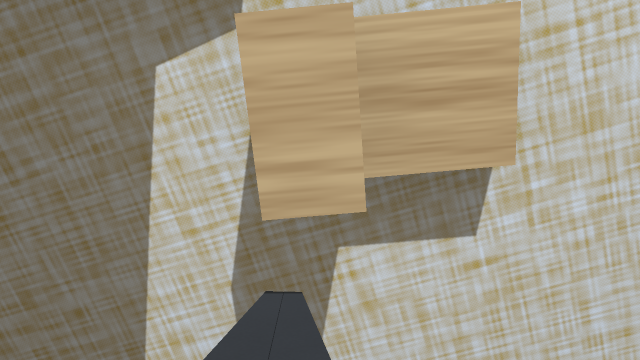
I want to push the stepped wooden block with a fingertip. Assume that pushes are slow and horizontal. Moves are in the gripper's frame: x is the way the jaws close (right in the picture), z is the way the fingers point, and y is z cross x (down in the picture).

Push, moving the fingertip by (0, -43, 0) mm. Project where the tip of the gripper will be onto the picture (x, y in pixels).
(284, 177)

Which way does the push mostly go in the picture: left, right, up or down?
up

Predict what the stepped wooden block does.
It slides, and turns clockwise by about 10° (seen from above).

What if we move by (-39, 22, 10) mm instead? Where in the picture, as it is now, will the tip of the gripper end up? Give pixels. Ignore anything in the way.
(179, 339)

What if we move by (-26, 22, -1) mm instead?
(207, 358)

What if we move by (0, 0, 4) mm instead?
(285, 296)

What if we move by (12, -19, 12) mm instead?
(321, 235)

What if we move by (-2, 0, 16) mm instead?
(282, 277)
